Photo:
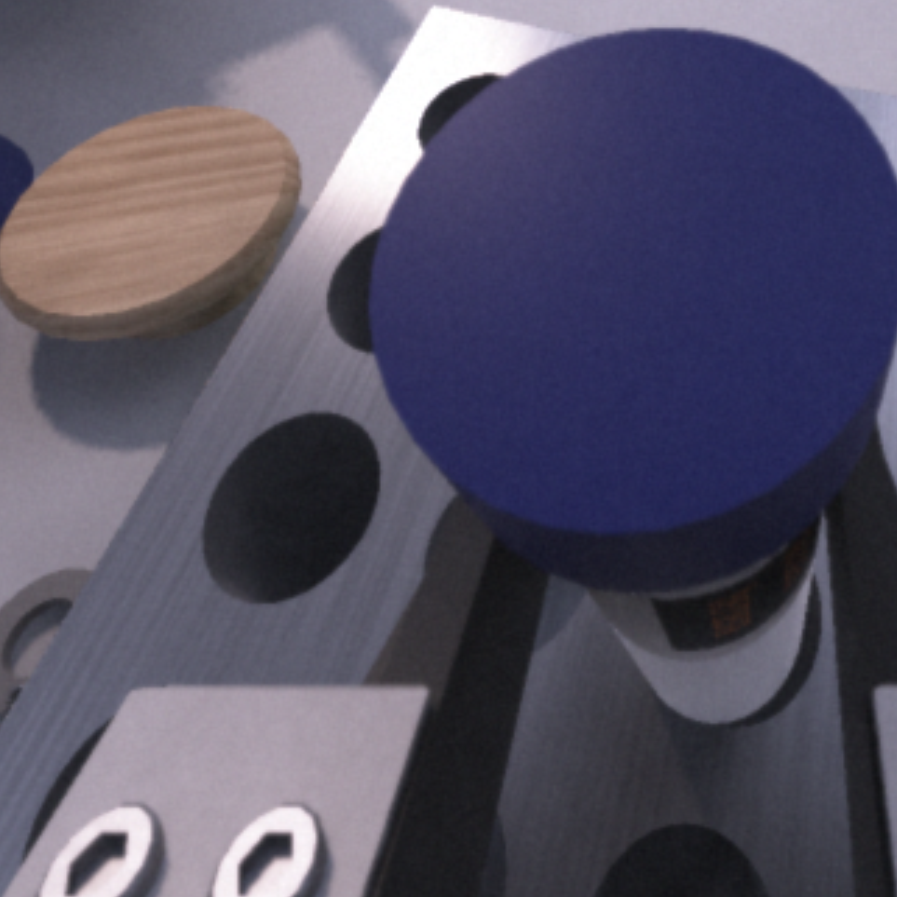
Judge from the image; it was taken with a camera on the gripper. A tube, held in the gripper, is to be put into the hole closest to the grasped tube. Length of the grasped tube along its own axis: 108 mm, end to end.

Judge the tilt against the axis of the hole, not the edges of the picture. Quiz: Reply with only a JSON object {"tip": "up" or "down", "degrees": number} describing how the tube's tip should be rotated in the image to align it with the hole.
{"tip": "up", "degrees": 3.7}

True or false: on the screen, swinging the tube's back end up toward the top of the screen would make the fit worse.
True

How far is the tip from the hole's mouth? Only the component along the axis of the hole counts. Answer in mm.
Hard to tell when looking along the axis: probably 0 to 5 mm. A look from the side would settle it.
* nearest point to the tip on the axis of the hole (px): [737, 609]
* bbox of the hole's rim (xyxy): [651, 510, 821, 727]
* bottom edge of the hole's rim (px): [735, 727]
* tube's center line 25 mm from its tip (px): [710, 569]
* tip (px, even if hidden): [718, 609]
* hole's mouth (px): [736, 611]

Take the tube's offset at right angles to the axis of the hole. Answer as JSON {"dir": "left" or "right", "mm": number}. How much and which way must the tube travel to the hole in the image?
{"dir": "right", "mm": 2.8}

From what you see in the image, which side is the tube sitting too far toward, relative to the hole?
The left
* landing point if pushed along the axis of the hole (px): [717, 611]
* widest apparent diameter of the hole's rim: 217 px
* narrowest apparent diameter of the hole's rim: 170 px

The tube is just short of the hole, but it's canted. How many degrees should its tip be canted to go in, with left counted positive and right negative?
+4.1°

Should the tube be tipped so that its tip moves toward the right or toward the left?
Its tip should move toward the left.
